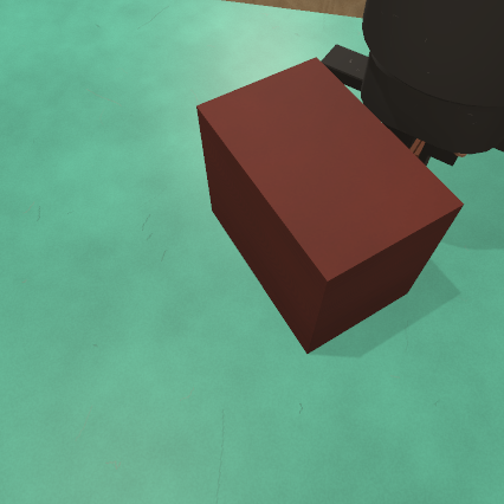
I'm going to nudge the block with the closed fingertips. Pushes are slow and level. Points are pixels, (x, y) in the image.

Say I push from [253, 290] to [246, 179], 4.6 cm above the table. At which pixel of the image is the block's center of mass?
[311, 208]

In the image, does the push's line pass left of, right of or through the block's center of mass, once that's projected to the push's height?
Left of it

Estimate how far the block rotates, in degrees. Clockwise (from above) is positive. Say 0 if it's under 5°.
14
